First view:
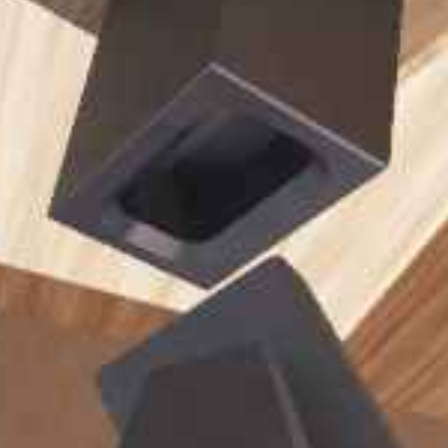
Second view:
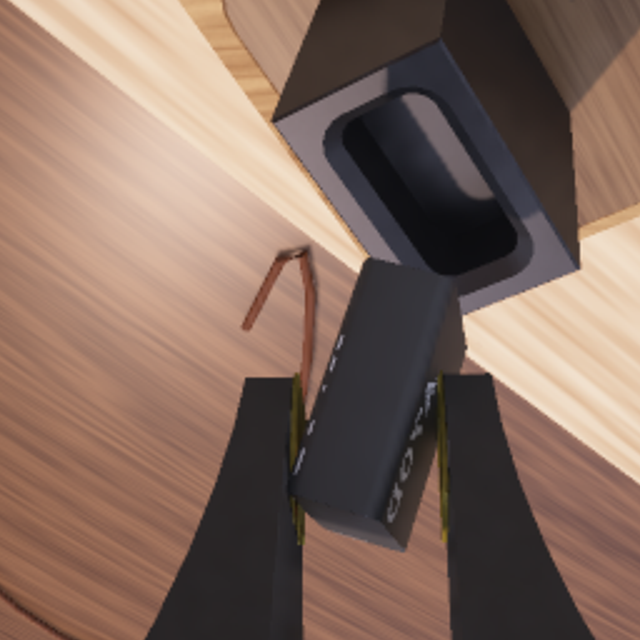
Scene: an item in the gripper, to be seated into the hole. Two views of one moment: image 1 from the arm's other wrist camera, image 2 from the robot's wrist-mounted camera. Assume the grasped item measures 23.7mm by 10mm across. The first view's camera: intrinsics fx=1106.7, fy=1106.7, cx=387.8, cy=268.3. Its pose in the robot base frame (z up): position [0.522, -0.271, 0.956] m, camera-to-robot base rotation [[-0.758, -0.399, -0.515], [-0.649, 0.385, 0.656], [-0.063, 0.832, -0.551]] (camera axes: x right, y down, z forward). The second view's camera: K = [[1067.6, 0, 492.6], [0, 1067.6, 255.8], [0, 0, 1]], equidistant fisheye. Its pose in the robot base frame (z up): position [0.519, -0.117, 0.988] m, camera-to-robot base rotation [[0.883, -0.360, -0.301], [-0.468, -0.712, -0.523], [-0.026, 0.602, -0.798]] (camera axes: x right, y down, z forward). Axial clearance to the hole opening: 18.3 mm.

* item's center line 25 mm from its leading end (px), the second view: x=350, y=523
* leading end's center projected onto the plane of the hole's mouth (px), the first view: x=226, y=192
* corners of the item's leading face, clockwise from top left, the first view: x=85, y=378, x=277, y=250, x=309, y=283, x=132, y=401
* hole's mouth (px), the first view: x=209, y=195
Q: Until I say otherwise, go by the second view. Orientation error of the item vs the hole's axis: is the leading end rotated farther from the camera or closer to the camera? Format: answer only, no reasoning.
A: closer
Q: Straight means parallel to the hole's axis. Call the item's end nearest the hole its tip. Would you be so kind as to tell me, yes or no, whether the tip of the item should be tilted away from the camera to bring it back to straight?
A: Yes
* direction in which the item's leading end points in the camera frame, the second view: [0.27, -0.89, 0.38]
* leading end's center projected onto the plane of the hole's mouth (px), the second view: x=431, y=214
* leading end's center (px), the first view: x=201, y=329
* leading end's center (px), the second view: x=419, y=308
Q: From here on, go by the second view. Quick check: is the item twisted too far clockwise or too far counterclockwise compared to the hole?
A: clockwise
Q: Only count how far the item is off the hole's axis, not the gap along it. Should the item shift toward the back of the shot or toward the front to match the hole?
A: Toward the front
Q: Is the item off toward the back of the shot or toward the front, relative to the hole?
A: Toward the back
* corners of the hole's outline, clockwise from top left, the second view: x=329, y=137, x=422, y=93, x=526, y=257, x=438, y=292
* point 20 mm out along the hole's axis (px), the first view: x=180, y=345
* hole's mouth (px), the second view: x=430, y=199
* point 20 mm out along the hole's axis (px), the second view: x=417, y=302
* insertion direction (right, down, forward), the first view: [0.06, -0.83, 0.55]
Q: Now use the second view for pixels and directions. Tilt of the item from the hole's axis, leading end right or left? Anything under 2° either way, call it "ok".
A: right
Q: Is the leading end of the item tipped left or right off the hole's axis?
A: right
